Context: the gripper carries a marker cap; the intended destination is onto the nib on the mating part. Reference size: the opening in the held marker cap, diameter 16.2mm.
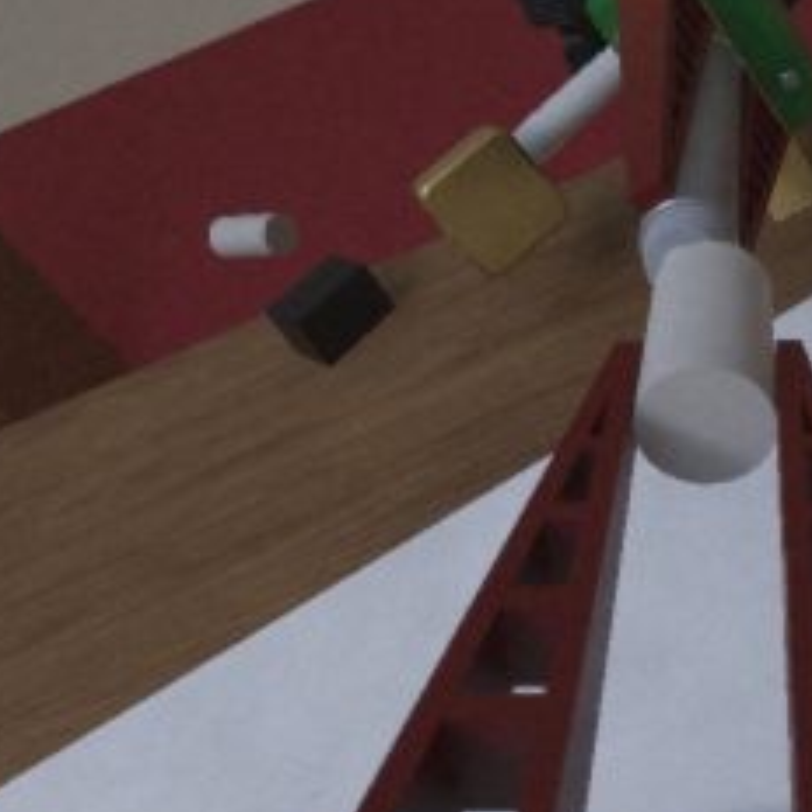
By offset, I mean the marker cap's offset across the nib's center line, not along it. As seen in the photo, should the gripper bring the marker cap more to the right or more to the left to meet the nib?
It should bring it more to the left.
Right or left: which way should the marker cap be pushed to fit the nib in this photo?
It should be pushed to the left.
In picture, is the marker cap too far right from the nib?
Yes
